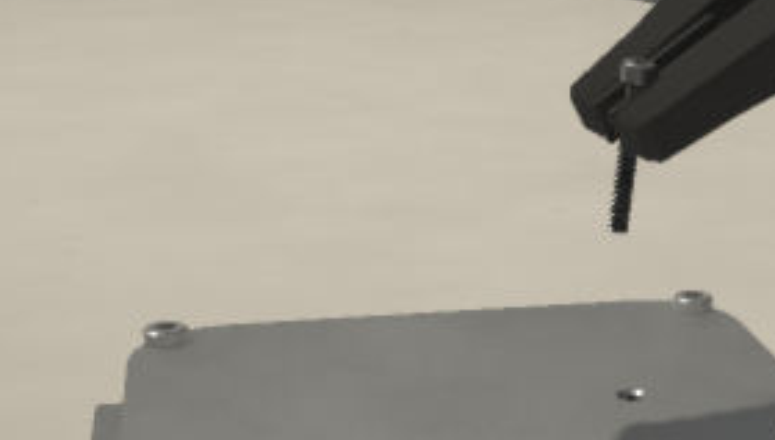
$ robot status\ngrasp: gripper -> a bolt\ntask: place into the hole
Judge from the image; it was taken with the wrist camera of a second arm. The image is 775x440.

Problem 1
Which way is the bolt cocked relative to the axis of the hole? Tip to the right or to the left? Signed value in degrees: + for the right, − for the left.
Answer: -7
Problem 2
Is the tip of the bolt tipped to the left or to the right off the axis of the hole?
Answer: Left
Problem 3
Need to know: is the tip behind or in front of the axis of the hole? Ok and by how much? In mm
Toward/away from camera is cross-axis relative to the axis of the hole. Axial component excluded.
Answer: Behind, 0.7 mm
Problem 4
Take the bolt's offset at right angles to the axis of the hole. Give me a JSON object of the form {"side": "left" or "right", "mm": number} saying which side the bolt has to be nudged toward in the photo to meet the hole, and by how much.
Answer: {"side": "right", "mm": 2.0}
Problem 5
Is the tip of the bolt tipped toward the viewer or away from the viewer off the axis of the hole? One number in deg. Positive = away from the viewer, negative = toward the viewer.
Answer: 2
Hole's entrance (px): x=630, y=394
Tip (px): x=617, y=231
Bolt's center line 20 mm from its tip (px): x=636, y=86
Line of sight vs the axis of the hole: 69 deg
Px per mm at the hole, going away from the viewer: 2.5
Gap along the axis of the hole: 23.9 mm
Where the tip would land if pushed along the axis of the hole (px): x=616, y=393
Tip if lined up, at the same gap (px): x=632, y=232
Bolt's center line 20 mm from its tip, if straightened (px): x=618, y=84
